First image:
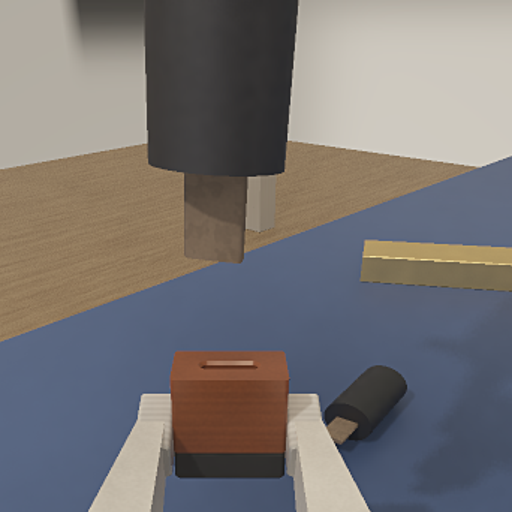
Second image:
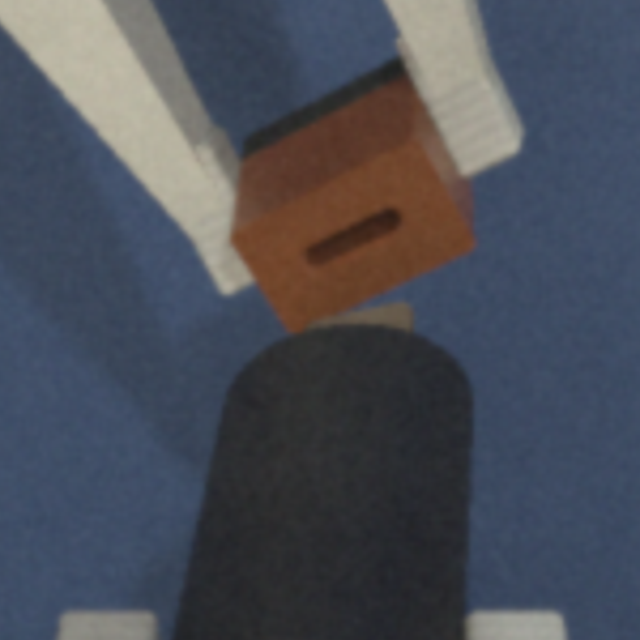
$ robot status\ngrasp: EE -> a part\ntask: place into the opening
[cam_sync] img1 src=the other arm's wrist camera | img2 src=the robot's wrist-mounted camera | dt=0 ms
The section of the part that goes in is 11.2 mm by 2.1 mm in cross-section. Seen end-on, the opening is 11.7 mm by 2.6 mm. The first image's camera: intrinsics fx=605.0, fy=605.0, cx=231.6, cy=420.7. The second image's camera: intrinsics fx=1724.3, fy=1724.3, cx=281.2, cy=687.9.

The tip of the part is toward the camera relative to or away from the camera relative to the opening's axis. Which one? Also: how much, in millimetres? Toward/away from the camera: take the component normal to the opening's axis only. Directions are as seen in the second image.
Toward, 4 mm

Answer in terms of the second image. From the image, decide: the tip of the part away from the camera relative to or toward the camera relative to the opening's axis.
Toward

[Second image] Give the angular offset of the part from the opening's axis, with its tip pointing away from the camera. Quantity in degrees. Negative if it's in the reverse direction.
0

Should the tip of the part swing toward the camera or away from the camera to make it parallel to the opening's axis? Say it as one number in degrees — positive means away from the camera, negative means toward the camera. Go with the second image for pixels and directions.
0

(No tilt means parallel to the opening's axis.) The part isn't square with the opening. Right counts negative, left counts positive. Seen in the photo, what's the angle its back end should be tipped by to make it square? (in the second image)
-3°

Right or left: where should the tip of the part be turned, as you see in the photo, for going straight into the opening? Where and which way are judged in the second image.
left

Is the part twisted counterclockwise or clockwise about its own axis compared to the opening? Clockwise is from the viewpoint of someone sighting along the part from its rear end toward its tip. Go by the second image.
Clockwise
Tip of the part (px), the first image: (213, 259)
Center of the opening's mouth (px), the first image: (229, 364)
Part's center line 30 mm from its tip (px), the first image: (218, 70)
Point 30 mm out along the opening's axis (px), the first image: (229, 213)
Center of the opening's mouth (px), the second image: (351, 241)
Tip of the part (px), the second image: (358, 320)
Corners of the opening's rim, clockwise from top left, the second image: (299, 254), (392, 208), (404, 228), (311, 273)
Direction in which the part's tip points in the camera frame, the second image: [0.10, -0.69, 0.72]
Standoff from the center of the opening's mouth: 22 mm
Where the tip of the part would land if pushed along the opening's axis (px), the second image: (363, 209)
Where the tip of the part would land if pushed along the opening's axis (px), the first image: (215, 370)

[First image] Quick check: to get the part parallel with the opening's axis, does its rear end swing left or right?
Left

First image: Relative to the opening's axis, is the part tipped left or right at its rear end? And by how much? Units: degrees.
Right, 2°
